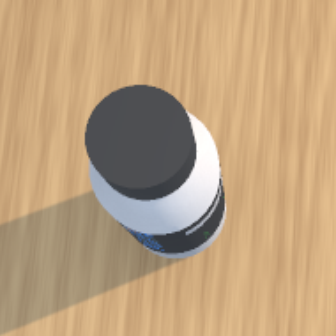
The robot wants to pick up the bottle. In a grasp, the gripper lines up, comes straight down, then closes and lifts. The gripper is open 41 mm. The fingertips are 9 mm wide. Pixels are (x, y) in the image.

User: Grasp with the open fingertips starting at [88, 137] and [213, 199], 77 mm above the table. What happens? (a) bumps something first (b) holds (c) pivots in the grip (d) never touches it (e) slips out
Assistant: b
